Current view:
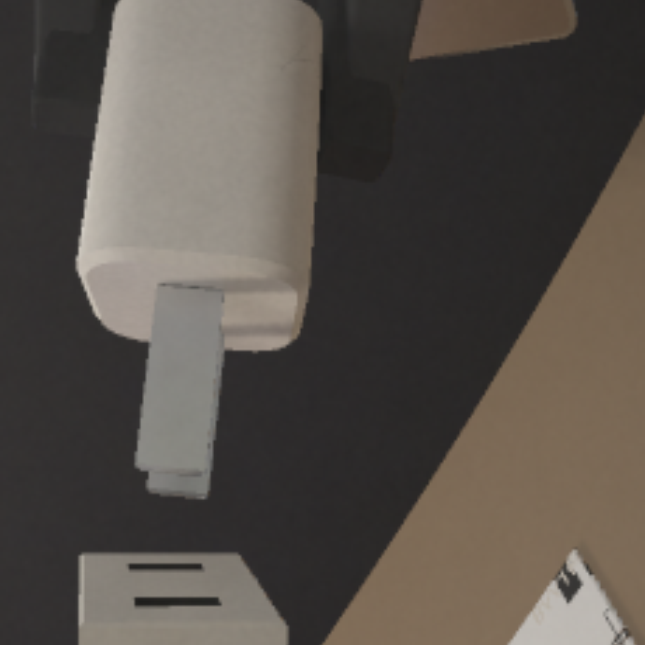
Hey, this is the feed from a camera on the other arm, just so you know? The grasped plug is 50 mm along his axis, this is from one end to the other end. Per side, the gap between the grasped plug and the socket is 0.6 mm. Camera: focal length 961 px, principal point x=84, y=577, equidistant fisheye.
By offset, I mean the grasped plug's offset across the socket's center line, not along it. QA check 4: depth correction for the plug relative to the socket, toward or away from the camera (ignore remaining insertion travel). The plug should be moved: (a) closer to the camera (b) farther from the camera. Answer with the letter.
a
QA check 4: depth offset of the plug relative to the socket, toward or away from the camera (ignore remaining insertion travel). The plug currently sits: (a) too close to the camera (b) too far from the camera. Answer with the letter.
b
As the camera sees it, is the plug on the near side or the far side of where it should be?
the far side
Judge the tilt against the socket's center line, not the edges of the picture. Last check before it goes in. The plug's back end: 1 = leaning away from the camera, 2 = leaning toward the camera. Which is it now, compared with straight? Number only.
1
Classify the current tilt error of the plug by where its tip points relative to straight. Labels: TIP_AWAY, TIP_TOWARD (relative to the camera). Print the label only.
TIP_TOWARD
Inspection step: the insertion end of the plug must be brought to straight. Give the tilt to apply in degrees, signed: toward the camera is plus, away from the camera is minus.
-18.5°
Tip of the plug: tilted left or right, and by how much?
Left by 5.7°
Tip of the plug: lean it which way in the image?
Right
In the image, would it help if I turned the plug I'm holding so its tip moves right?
Yes
